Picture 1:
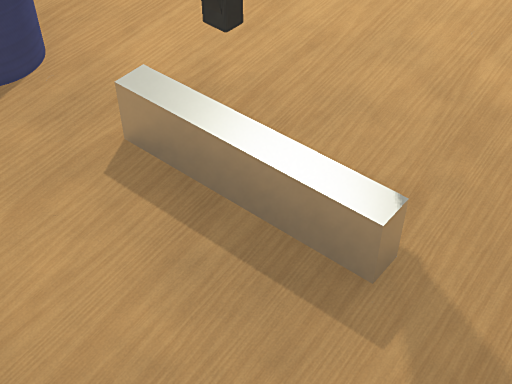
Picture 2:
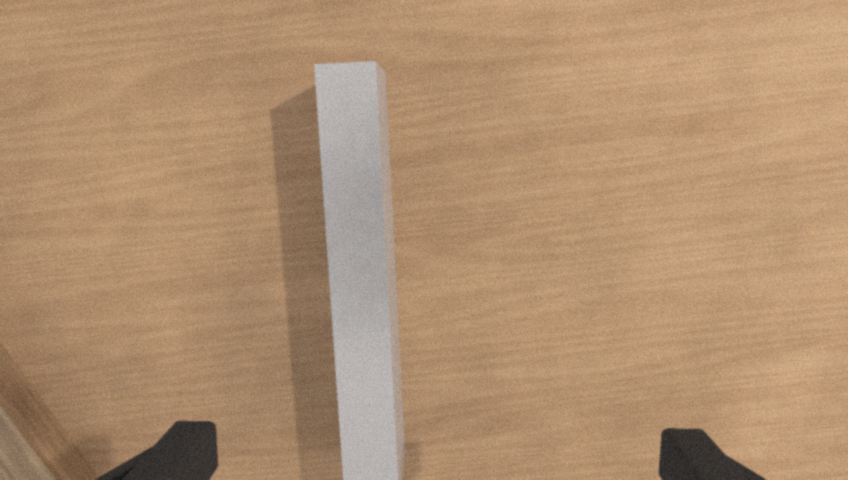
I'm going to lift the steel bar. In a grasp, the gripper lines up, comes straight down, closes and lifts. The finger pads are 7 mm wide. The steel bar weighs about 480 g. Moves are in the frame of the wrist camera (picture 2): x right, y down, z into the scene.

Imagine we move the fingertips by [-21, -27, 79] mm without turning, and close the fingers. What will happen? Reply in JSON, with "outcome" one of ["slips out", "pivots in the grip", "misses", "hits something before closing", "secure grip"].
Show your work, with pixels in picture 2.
Open fingertips: [237, 275] and [495, 277]
Their height above the table: 10 mm
Way in: clear.
The fingers overlap it by 20 mm from their tips.
Width at the pads: 15 mm
Once gripped, the pads press on it head-on.
Weight: about 480 g
Center of mass: [365, 284], 2 mm horizontally from the middle of where it's gripped
The pads can hold that.
Answer: {"outcome": "secure grip"}

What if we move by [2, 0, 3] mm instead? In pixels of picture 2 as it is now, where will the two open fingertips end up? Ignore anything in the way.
[231, 439] and [661, 446]

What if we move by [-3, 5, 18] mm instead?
[230, 439] and [609, 445]
